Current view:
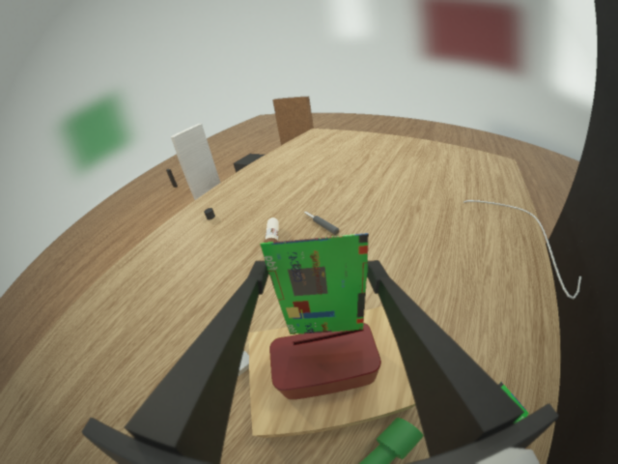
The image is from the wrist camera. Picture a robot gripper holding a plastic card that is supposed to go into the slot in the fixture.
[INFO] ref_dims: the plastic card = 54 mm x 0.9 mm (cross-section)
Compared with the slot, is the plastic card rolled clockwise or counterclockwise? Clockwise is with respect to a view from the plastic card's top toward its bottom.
Clockwise
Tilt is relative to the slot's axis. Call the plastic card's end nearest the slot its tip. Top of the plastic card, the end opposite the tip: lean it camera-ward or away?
Camera-ward
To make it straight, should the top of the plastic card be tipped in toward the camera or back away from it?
It should be tipped 4 degrees in toward the camera.
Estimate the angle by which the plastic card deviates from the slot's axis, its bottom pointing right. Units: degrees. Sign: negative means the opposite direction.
-1
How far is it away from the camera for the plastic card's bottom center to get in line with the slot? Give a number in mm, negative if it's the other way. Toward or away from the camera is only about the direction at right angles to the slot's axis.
2.0
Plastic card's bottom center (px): [326, 332]
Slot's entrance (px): [328, 336]
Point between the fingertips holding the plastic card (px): [317, 267]
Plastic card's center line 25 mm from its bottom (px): [323, 312]
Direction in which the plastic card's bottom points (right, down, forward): [0.12, 0.81, 0.57]
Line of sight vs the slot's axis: 26 deg
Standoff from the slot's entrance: 12.7 mm
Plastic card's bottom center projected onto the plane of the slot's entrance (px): [327, 339]
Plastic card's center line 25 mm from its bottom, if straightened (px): [323, 314]
